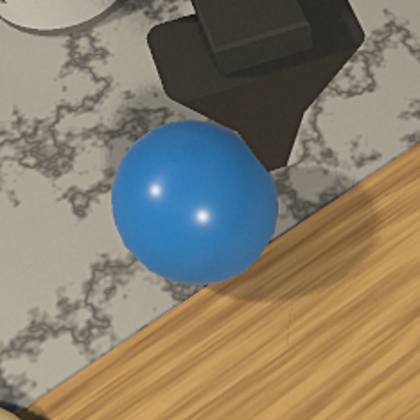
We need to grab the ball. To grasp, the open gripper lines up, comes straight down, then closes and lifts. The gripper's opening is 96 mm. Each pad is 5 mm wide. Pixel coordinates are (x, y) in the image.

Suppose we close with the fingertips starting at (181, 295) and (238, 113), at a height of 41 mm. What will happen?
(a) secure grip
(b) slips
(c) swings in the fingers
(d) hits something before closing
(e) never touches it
a
